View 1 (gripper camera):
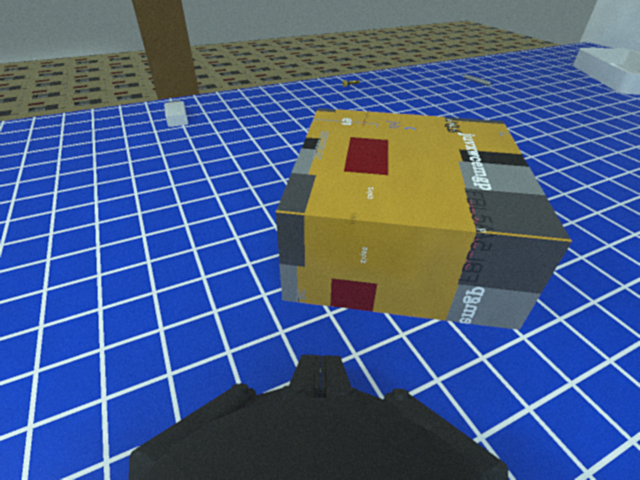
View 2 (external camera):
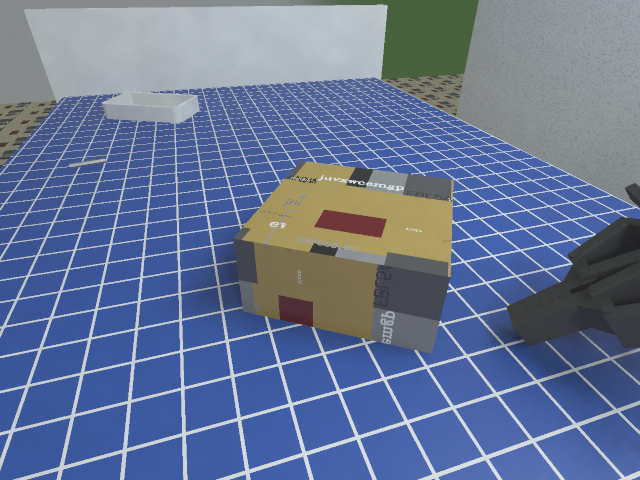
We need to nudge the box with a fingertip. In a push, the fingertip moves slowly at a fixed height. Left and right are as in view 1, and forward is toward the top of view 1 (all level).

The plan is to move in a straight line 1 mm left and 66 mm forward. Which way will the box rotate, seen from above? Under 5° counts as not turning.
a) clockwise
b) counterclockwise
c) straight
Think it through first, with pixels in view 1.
The push goes from [320, 379] to [317, 261].
In view 1, it goes mostly up.
The center of mass is at [403, 202]. Projected to the push's height, it's at [398, 227].
The push's line passes left of the center of mass.
Pushing up, left of the center of mass, turns it clockwise.
Answer: a
